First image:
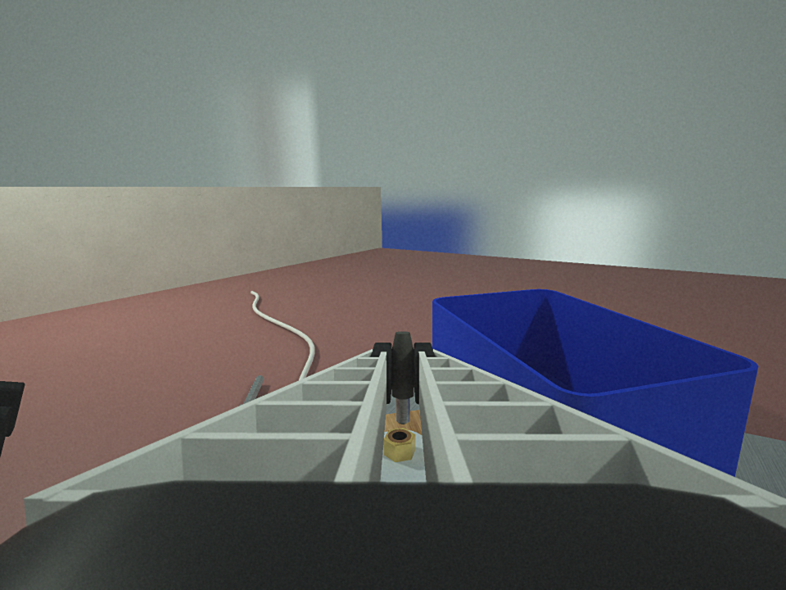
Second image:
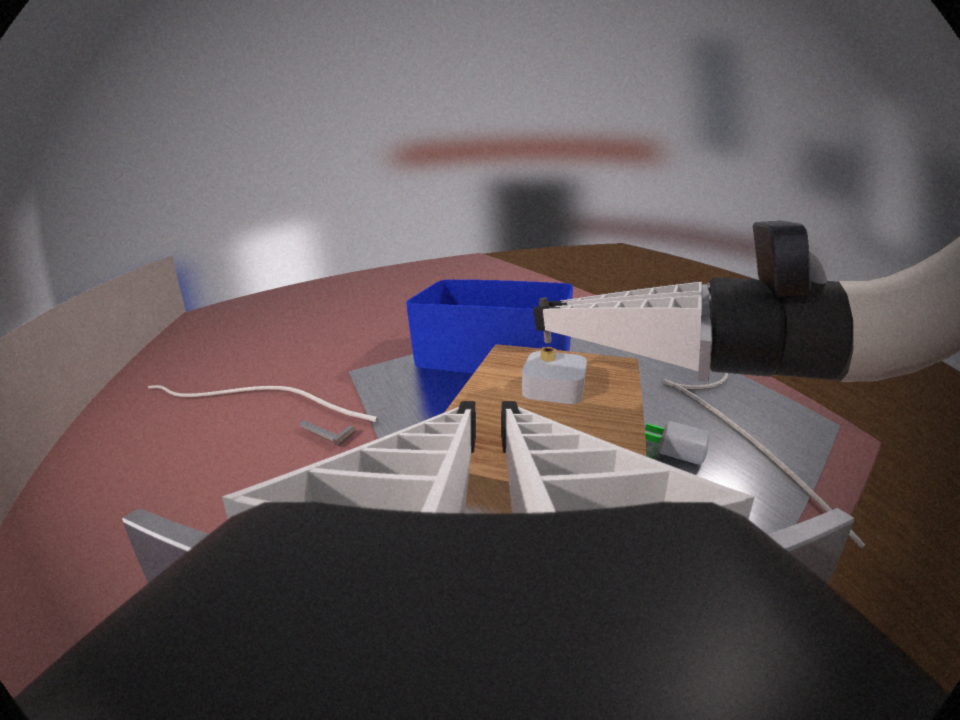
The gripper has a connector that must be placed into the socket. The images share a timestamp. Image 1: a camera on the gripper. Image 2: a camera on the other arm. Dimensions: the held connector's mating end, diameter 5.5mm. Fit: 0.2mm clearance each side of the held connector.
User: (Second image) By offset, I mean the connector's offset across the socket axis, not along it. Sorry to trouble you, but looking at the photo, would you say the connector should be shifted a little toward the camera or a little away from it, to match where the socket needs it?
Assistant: toward

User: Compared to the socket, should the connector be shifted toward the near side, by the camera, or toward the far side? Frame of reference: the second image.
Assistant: Toward the near side, 2 mm.

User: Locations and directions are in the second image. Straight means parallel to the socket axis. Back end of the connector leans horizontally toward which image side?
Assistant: Left

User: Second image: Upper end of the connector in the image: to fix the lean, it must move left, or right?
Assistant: right

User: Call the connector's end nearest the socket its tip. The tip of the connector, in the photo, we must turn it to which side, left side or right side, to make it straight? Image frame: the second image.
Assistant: left

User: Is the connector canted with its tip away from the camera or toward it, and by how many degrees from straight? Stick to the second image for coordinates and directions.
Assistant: Tip toward the camera, 4°

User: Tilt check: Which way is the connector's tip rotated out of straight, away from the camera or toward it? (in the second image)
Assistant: The tip is rotated 4° toward the camera.

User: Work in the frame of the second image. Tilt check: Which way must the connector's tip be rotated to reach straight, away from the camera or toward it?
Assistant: The tip must be rotated 4° away from the camera.
